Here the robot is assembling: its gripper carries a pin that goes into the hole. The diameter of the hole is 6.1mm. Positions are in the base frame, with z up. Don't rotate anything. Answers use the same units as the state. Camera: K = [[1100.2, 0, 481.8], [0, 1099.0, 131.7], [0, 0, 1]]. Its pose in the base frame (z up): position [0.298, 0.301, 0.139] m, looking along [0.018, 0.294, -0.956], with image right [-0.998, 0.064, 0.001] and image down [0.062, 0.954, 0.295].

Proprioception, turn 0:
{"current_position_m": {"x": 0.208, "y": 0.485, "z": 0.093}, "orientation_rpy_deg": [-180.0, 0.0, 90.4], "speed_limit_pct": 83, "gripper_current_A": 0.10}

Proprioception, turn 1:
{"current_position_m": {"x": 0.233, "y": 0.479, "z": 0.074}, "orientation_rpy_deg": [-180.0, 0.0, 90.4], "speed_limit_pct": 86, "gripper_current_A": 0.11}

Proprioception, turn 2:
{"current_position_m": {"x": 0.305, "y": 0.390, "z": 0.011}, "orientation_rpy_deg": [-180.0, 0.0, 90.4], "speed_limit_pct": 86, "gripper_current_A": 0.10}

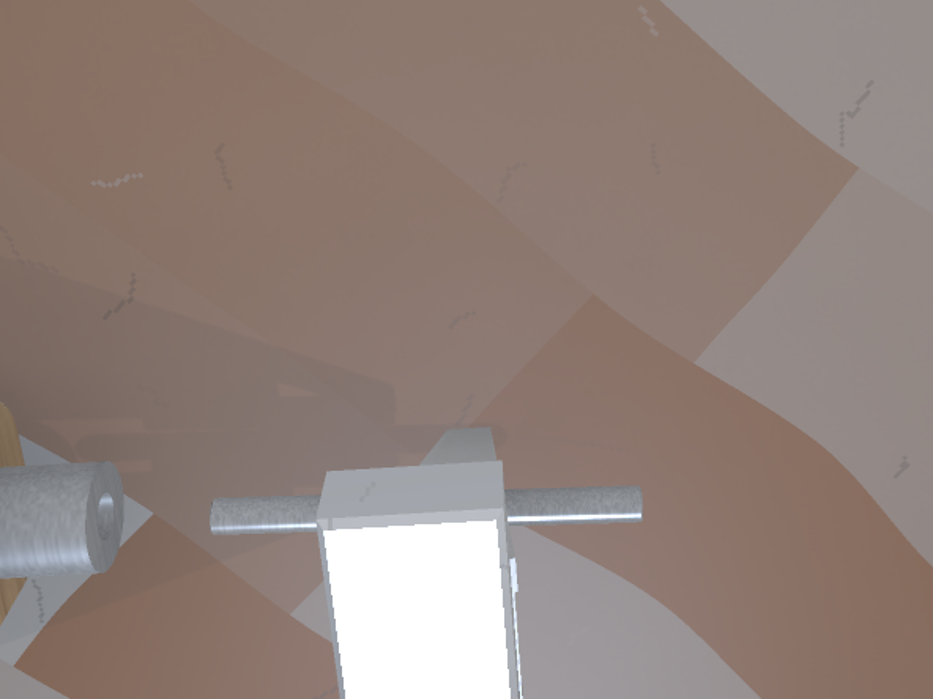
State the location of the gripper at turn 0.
{"x": 0.208, "y": 0.485, "z": 0.093}

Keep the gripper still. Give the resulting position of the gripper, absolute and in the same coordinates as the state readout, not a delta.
{"x": 0.305, "y": 0.390, "z": 0.011}

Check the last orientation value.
[-180.0, 0.0, 90.4]
